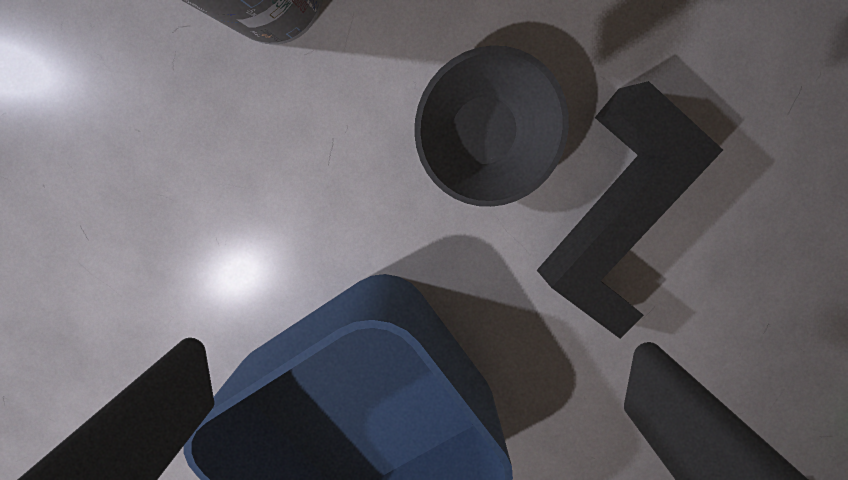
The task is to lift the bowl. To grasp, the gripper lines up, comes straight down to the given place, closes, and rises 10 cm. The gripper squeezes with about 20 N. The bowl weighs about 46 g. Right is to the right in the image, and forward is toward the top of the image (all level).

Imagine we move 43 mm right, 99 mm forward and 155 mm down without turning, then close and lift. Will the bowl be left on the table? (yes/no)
yes

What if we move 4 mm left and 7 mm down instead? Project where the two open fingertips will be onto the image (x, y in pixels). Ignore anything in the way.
[212, 356] and [596, 359]

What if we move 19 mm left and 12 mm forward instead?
[120, 326] and [551, 330]

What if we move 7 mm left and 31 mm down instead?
[243, 312] and [552, 315]

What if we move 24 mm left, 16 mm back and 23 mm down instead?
[184, 372] and [500, 375]

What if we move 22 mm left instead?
[119, 373] and [533, 377]

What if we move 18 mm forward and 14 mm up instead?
[155, 335] and [680, 340]

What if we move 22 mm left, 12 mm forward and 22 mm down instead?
[171, 288] and [513, 291]
